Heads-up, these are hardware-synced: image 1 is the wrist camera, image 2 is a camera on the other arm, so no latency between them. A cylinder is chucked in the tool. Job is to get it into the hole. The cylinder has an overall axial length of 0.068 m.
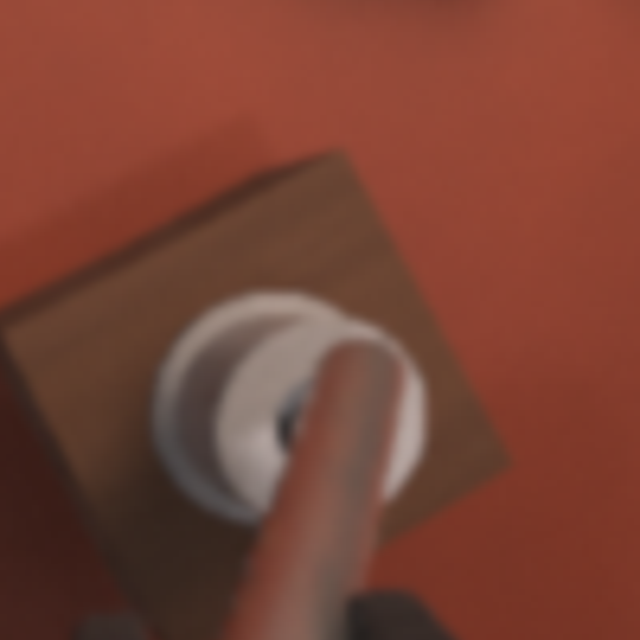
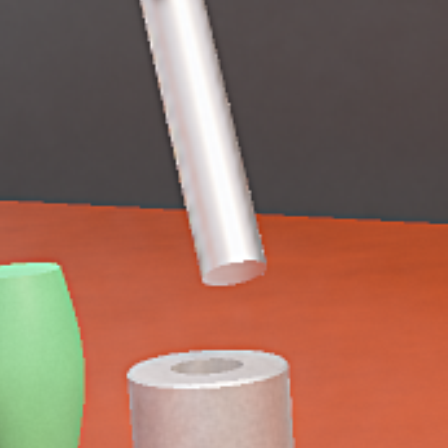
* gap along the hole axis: 11.7 mm
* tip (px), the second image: (234, 273)
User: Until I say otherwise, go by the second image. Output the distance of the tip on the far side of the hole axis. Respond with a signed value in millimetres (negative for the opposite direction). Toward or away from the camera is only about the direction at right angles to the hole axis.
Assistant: -2.3
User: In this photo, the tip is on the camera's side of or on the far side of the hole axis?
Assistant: camera's side
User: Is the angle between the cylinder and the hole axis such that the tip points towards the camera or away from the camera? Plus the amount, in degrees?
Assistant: towards, 29°
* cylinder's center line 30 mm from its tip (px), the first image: (310, 559)
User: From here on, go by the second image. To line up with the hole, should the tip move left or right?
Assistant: left
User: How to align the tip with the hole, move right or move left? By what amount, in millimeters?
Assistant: left, 4.1 mm
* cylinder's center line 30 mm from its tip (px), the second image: (185, 57)
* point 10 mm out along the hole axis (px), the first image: (353, 433)
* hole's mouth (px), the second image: (206, 366)
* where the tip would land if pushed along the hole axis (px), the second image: (241, 368)
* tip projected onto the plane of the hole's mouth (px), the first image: (323, 372)
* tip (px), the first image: (359, 379)
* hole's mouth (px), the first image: (322, 424)
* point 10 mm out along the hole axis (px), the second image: (200, 286)
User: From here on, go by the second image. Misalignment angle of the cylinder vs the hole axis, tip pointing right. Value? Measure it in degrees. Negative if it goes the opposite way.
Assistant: 8
